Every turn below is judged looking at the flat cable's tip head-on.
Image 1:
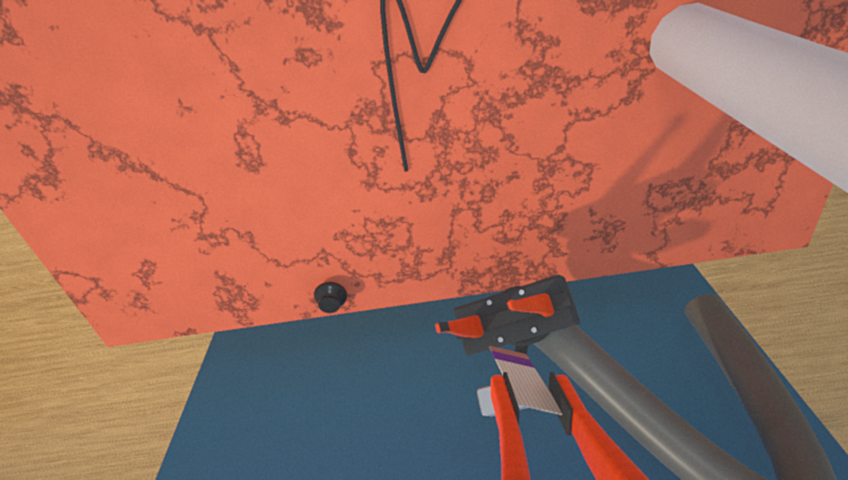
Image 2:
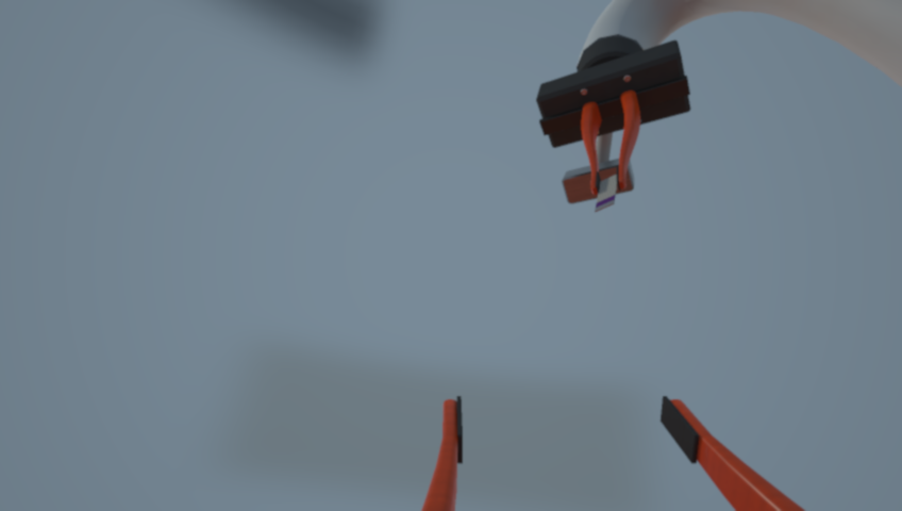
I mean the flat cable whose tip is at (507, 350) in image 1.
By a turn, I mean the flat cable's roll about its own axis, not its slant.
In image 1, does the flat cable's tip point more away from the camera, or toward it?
Away

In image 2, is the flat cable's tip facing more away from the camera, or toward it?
Toward

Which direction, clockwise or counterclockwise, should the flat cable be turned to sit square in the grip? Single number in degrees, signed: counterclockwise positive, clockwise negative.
-15

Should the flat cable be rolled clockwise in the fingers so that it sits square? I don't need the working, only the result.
Yes
